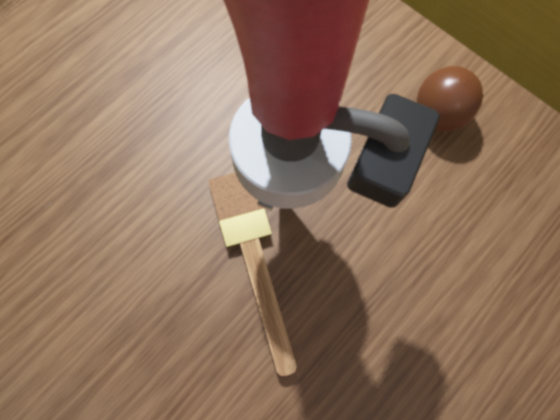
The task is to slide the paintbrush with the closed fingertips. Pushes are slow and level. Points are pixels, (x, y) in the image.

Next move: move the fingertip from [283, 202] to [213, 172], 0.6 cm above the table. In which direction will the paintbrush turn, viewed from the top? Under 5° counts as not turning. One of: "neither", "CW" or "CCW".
CCW
